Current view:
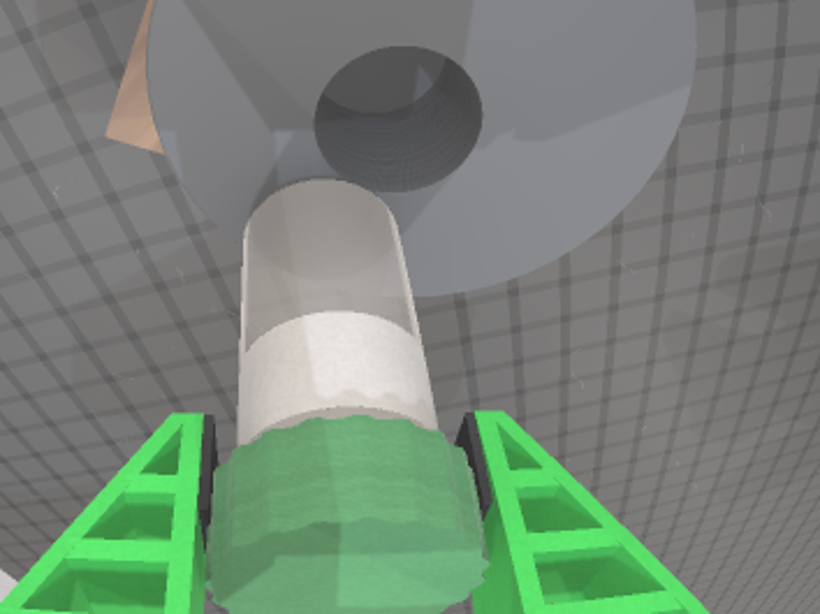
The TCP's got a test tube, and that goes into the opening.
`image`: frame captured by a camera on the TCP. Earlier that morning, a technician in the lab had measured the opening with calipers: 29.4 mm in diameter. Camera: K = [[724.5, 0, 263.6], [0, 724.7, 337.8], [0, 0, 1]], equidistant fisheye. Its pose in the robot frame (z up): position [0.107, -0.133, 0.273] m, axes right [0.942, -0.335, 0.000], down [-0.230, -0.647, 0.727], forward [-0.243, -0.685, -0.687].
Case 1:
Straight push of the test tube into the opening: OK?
No. Shift the test tube 17.6 mm to the right and 20.6 mm nearer to the camera. Then guide it straight in.
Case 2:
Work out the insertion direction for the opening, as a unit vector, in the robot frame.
[0.00, 0.00, -1.00]
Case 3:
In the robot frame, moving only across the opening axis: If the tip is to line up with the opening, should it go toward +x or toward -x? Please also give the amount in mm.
+x, 19.8 mm
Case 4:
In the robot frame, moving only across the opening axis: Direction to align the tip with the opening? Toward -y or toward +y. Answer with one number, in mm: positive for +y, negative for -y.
+18.4
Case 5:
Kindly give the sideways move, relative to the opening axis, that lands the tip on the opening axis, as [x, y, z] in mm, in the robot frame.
[19.8, 18.4, 0.0]
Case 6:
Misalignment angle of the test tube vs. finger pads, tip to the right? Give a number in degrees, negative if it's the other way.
0
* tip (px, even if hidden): [320, 240]
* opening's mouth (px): [399, 123]
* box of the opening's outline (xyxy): [314, 45, 482, 192]
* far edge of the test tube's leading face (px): [332, 289]
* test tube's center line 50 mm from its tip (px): [339, 467]
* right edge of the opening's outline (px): [482, 110]
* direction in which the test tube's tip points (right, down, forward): [0.00, -0.73, 0.69]
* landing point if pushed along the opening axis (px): [320, 231]
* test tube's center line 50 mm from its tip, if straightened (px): [339, 466]
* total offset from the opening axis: 27.1 mm
